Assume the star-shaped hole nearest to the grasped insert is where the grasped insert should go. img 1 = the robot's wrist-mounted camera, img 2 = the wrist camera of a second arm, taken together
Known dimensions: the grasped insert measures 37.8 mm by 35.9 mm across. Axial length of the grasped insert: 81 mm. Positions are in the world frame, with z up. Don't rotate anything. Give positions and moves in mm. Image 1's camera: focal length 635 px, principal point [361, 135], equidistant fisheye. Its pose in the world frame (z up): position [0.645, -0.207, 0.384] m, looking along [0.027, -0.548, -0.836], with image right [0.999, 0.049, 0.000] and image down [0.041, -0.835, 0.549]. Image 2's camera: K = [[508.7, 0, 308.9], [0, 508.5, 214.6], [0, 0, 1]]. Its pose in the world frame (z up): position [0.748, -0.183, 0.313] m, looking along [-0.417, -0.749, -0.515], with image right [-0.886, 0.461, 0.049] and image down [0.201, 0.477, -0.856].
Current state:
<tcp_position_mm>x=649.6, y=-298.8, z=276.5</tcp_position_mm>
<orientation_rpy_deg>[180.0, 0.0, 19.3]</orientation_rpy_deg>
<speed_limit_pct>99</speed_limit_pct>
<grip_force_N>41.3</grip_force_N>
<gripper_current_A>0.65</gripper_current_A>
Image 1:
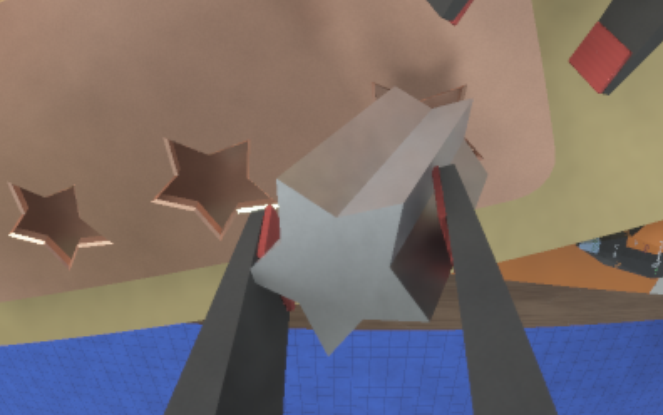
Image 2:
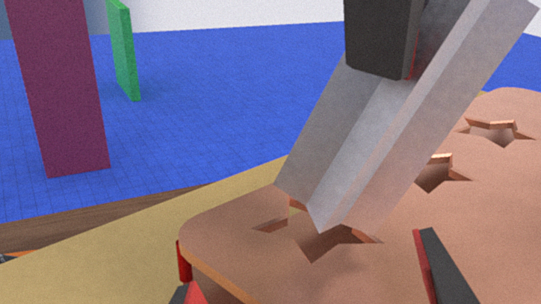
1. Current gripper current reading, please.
0.65 A
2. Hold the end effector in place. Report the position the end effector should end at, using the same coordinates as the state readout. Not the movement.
x=649.6, y=-298.8, z=276.5
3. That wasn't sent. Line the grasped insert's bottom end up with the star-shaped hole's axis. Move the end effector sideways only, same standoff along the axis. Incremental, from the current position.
x=-2.3, y=-7.5, z=0.0
